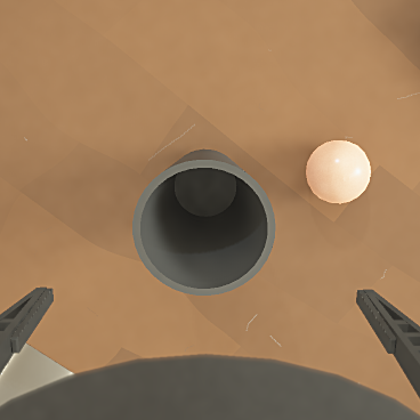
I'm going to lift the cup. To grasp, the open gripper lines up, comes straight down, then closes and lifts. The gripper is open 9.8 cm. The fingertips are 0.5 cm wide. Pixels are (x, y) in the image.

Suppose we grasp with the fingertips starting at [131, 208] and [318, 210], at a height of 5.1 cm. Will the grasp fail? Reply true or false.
false
